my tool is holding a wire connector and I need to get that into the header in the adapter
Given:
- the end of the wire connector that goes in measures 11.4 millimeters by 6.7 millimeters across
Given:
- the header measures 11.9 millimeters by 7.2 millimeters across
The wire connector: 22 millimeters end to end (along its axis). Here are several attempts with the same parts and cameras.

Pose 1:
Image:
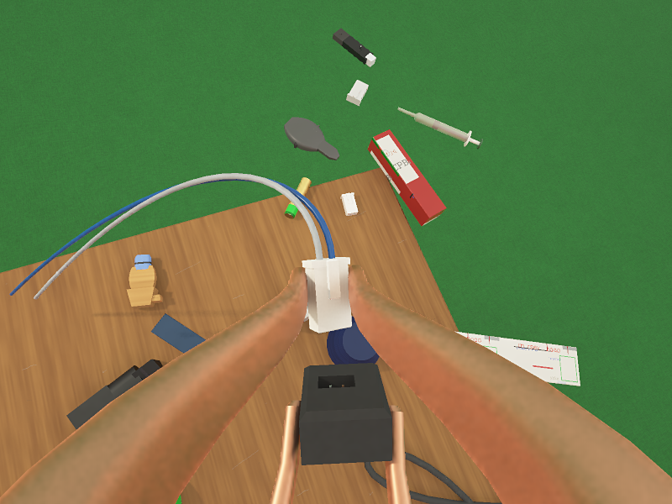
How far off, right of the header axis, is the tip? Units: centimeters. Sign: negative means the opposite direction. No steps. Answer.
-0.12
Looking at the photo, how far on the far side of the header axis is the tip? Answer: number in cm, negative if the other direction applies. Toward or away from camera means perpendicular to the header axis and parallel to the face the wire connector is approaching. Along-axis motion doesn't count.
-0.18
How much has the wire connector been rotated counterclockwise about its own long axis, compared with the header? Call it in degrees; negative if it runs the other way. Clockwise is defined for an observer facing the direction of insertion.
26
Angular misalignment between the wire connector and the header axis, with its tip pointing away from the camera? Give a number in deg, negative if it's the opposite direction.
-9
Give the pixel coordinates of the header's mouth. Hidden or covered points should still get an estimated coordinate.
(336, 381)
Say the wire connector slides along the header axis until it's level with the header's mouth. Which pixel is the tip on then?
(332, 384)

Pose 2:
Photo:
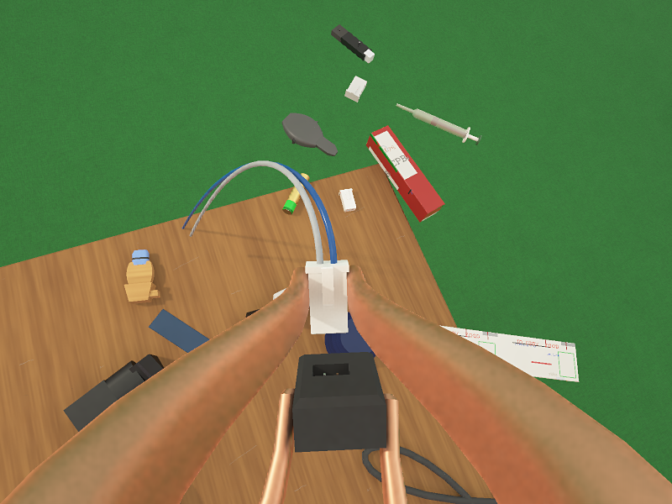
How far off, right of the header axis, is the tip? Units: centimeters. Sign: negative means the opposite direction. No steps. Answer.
0.00
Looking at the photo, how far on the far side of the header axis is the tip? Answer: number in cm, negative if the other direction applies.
0.00
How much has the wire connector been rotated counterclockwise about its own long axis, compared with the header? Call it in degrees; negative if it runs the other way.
0
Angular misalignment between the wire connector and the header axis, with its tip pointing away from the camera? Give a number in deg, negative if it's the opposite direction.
0
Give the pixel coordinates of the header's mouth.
(330, 369)
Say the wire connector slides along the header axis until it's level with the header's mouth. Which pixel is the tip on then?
(330, 369)

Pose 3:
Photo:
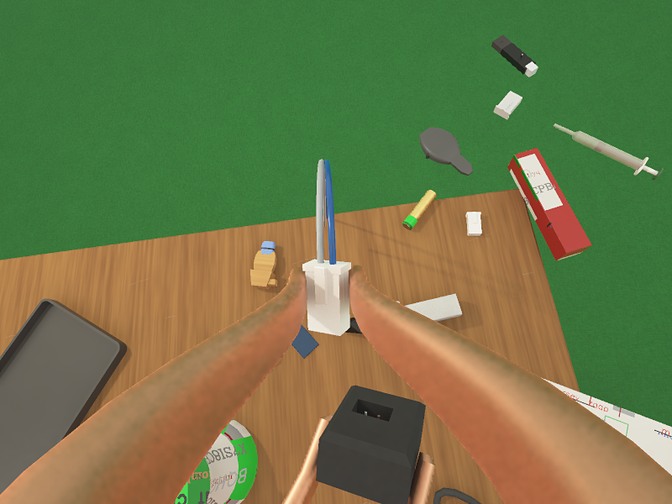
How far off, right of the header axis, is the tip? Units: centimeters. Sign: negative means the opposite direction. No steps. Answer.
-1.59
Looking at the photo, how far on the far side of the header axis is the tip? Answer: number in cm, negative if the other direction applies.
0.39
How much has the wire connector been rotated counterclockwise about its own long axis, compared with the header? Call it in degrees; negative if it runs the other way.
-7
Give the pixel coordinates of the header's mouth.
(372, 409)
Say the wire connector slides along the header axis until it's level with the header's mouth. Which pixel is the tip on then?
(324, 397)

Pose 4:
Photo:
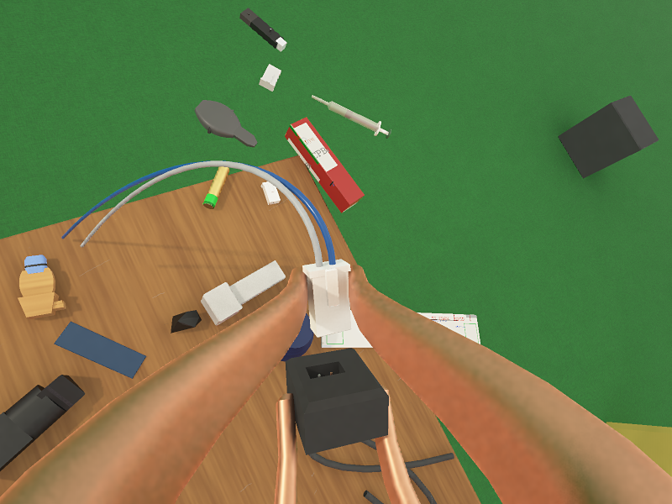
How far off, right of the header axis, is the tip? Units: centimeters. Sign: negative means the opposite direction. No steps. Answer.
0.21
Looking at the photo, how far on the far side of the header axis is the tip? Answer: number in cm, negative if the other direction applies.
-0.22
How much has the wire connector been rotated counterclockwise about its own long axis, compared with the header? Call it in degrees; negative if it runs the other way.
4
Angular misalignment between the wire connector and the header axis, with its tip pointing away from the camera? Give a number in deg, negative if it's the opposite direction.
1
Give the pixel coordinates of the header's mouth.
(325, 369)
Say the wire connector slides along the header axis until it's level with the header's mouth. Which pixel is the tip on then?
(331, 373)

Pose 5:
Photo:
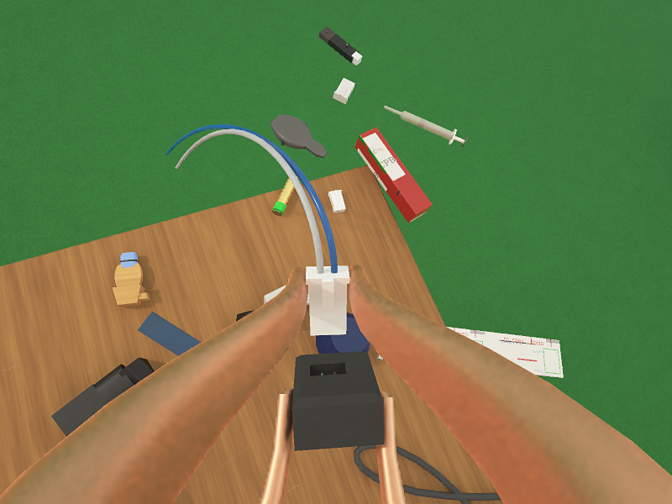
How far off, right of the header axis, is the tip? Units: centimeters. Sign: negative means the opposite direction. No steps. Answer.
0.05
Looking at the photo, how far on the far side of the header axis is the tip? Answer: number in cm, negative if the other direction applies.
0.16
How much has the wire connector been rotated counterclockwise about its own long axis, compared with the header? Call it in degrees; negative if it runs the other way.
-1
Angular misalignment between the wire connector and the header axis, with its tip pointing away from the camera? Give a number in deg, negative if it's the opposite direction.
16
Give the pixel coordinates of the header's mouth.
(328, 369)
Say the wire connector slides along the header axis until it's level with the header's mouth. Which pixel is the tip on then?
(329, 366)

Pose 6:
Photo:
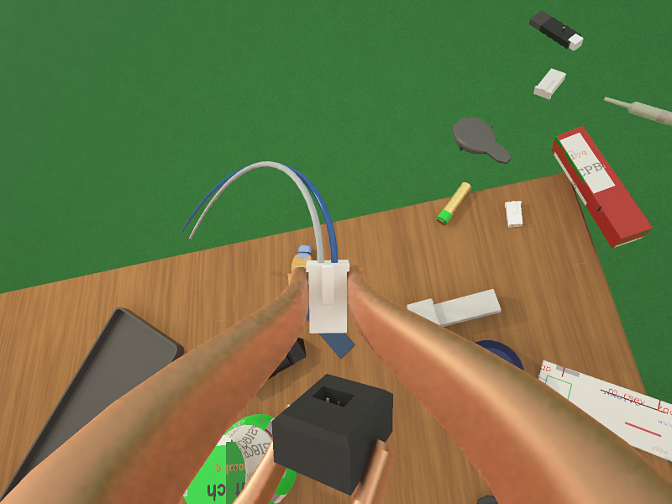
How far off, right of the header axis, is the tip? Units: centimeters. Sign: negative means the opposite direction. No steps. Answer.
-0.11
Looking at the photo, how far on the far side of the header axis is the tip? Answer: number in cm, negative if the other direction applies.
0.21
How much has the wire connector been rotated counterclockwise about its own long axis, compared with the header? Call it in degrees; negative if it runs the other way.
32
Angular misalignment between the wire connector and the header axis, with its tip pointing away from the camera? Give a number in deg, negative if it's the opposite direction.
-1
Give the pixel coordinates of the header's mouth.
(333, 396)
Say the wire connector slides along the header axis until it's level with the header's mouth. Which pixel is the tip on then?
(329, 392)

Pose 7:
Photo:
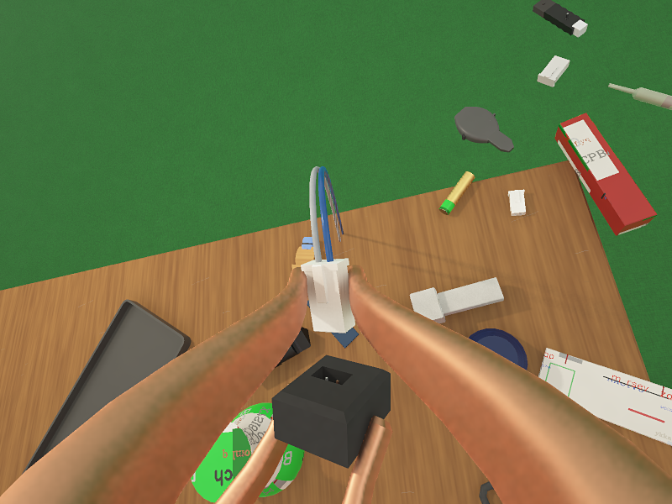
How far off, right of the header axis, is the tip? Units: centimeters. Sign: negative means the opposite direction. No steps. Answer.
0.14
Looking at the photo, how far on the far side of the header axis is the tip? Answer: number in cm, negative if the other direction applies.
-0.25
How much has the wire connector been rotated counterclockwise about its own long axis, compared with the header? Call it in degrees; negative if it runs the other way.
1
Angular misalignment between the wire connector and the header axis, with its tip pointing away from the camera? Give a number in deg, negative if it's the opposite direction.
-4
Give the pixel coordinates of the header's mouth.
(331, 375)
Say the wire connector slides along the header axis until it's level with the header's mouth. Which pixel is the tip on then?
(336, 378)
